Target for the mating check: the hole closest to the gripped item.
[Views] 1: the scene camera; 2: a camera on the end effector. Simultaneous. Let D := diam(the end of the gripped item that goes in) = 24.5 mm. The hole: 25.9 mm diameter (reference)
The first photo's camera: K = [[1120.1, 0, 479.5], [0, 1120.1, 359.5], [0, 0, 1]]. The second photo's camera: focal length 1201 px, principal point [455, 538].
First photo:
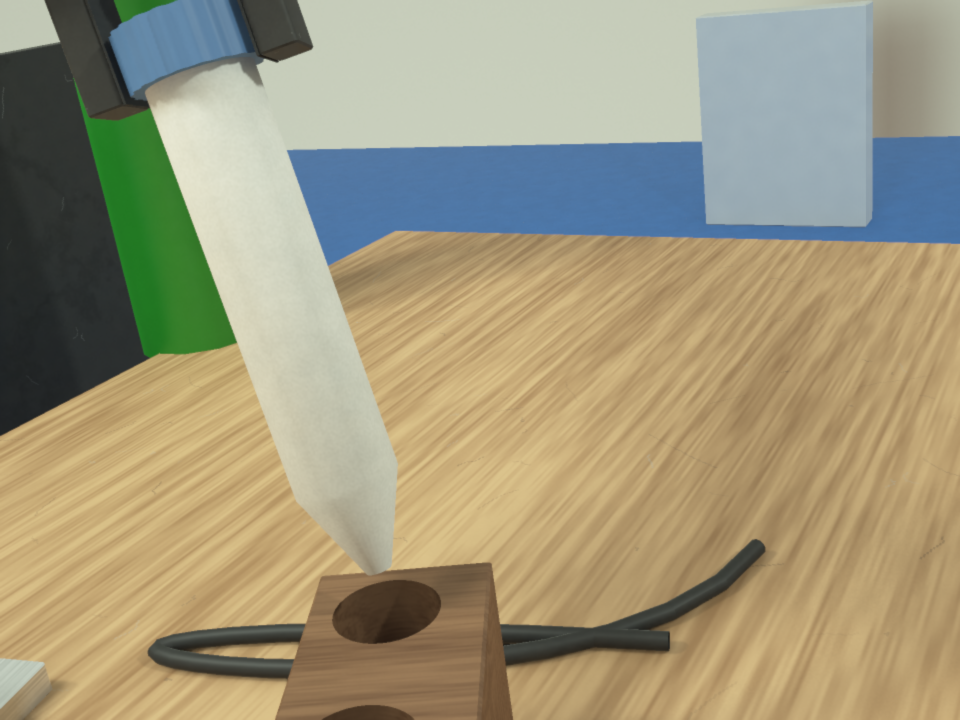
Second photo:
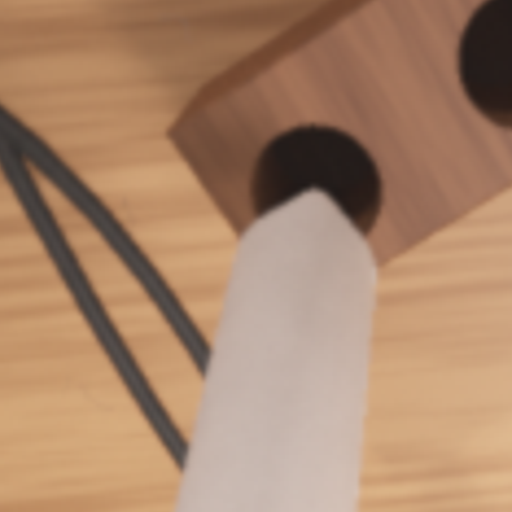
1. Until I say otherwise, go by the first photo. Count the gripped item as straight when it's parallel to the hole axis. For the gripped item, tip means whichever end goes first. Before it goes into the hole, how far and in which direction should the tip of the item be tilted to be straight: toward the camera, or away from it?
14° away from the camera

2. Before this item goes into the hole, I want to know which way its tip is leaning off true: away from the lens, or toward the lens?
Toward the lens

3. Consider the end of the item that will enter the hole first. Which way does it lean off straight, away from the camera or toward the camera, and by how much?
Toward the camera, 14°

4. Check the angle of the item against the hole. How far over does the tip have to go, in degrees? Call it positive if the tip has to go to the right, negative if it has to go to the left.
-9°

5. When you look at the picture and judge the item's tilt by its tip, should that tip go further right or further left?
The tip should go further left.

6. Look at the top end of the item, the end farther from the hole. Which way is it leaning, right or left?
Left
